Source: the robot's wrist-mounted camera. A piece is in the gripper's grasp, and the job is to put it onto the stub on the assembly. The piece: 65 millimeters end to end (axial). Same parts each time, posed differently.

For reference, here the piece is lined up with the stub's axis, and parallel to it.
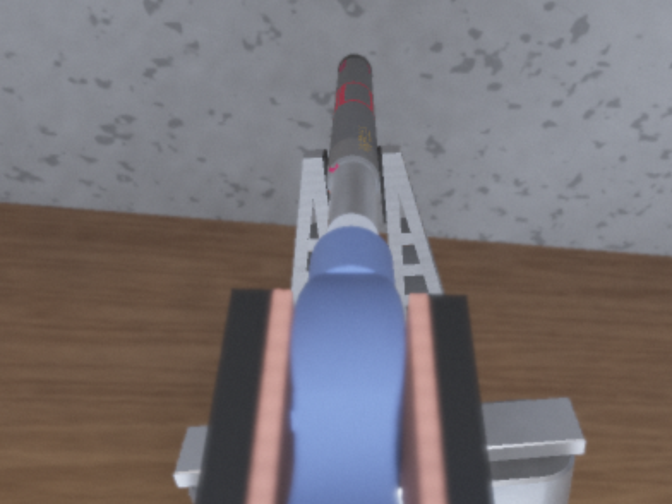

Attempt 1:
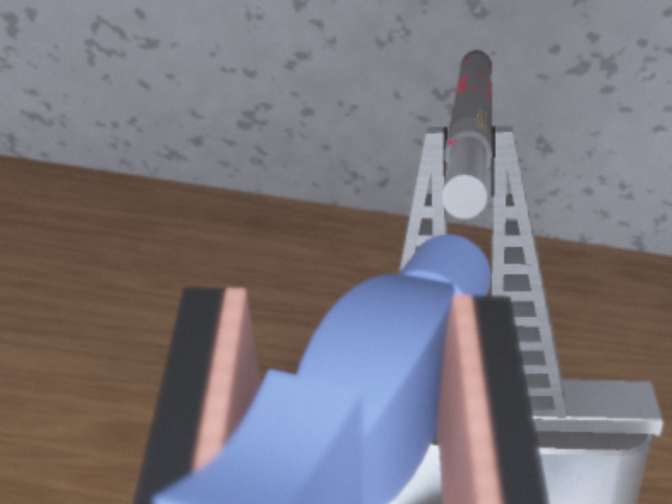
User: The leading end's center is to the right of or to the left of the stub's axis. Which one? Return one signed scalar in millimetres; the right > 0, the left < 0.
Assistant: -1

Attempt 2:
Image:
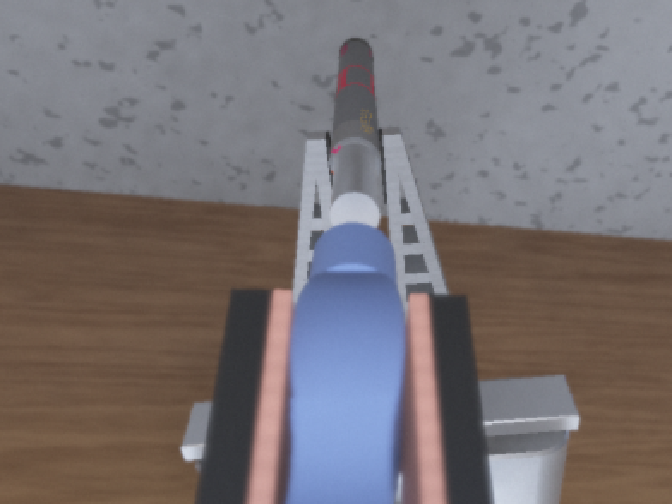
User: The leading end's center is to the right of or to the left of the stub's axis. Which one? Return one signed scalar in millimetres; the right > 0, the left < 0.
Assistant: 0

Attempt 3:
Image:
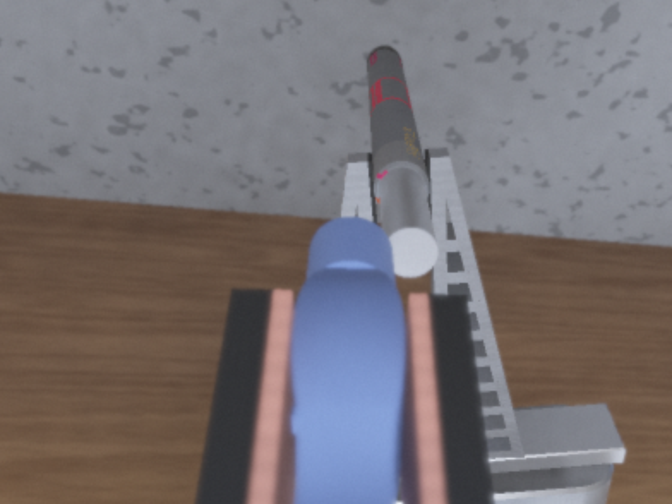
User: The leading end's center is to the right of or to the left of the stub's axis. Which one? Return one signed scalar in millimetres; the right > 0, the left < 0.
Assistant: -9
